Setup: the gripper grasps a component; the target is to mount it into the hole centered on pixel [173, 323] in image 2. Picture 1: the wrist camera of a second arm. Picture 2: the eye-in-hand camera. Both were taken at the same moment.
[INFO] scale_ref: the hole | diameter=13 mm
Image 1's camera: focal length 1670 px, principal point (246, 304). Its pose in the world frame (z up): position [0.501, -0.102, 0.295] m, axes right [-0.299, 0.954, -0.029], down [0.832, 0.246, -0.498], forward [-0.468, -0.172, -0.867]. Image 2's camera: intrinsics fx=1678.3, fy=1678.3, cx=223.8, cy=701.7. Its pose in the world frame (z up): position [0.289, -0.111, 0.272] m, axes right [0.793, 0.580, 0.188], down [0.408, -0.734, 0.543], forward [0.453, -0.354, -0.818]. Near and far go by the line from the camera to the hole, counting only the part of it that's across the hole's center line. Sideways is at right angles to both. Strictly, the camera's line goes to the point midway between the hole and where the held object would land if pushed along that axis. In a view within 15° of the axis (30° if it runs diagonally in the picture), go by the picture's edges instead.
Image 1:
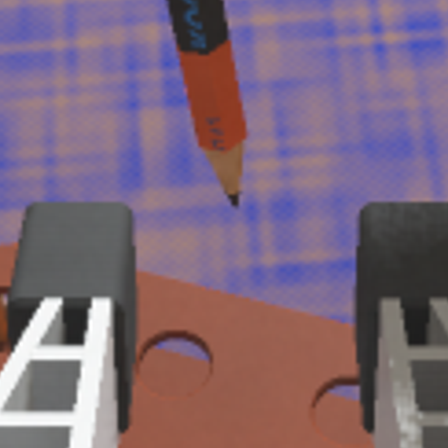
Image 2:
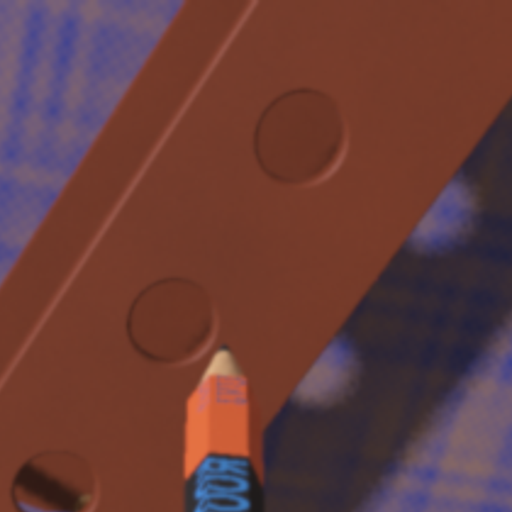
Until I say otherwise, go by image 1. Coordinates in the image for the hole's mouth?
(173, 364)
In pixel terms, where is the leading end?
(235, 205)
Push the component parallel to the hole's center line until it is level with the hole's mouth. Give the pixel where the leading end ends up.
(243, 339)
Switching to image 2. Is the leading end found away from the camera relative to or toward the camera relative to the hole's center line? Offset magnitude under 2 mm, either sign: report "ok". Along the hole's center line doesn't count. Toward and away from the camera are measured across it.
toward
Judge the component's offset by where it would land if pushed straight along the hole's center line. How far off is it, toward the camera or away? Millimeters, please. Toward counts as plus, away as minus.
+12 mm
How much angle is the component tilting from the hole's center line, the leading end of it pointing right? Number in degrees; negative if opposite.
+11
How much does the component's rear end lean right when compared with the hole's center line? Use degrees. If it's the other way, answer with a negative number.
-11
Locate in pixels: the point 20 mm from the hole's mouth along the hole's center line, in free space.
(196, 374)
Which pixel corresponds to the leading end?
(224, 347)
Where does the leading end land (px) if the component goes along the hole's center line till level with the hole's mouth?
(168, 236)
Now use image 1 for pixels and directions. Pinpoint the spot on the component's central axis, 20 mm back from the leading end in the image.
(217, 114)
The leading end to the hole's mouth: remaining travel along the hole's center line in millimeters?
44 mm
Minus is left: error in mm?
13 mm
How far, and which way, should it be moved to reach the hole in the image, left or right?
13 mm left
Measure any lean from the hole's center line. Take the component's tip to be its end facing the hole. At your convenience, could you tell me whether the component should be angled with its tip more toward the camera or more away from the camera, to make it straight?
Away
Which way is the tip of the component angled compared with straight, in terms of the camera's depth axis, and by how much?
Toward the camera, 10°
